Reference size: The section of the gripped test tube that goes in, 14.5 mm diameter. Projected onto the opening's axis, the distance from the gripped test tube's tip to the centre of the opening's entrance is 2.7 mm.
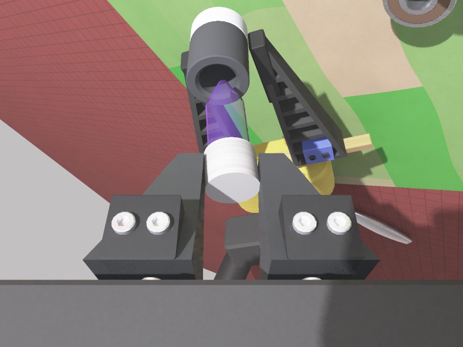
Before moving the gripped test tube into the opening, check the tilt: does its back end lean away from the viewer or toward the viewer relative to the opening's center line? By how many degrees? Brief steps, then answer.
Tip at x=222, y=83
30 mm back along its center line: x=228, y=141
If it were straight, that would be at x=221, y=141
The difference has a component of 0.3 px toward the viewer
At about 1.91 px/mm, that's 0.3 / 1.91 = 0.2 mm
Its back end leans asin(0.2 / 30) = 0° that way
Answer: 0 deg
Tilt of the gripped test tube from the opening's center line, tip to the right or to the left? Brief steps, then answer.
Tip at x=222, y=83
30 mm back along its center line: x=228, y=141
If it were straight, that would be at x=221, y=141
The difference has a component of 6.7 px to the right
At about 2.9 px/mm, that's 6.7 / 2.9 = 2.3 mm
Its back end leans asin(2.3 / 30) = 4° that way, so its tip points to the left
Answer: Left
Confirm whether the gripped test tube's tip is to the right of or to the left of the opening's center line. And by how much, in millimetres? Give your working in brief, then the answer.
Tip at x=222, y=83, opening at x=217, y=82
Gap along the axis ≈ 2.7 mm
Pushed straight in, it lands at x=222, y=79
Its miss has a component of 5.0 px to the right
Scale that way ≈ 2.52 px/mm
Offset = 5.0 / 2.52 = 2.0 mm
Answer: 2.0 mm right
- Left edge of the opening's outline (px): x=198, y=81
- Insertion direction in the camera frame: [0.00, -0.81, 0.59]
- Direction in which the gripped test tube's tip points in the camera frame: [-0.08, -0.81, 0.59]
